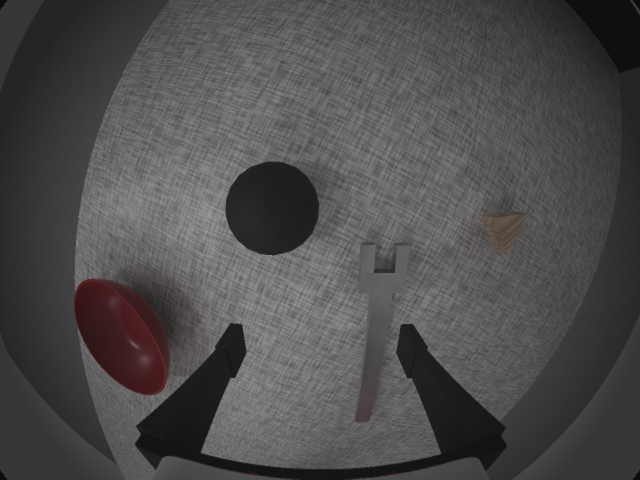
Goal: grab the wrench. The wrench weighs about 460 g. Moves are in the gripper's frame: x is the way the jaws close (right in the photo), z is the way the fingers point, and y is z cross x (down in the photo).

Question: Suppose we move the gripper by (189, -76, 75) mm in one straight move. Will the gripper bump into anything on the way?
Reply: No.

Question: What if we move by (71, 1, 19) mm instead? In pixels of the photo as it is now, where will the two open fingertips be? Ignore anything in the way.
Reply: (369, 325) and (482, 313)

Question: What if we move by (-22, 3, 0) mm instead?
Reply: (209, 339) and (357, 346)
